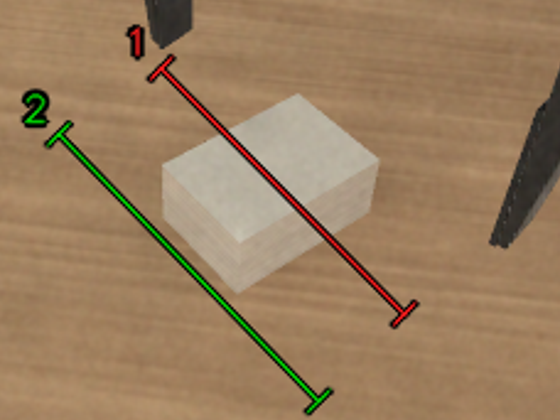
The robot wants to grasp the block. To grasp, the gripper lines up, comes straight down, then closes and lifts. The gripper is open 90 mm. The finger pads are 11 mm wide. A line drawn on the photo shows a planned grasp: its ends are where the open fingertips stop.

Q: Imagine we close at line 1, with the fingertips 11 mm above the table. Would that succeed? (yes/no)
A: yes
